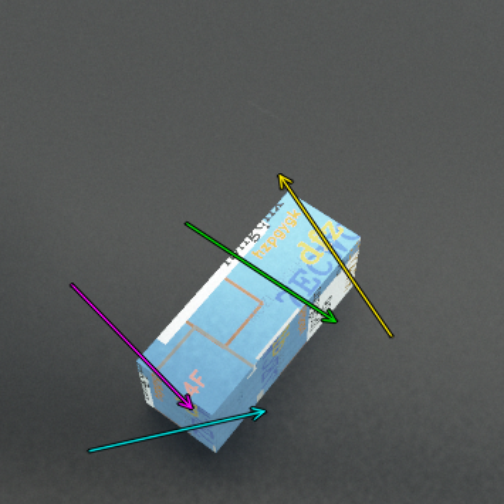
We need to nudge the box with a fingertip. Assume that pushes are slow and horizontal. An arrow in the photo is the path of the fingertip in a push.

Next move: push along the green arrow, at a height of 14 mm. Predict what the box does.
It slides, and turns clockwise by about 65° (seen from above).
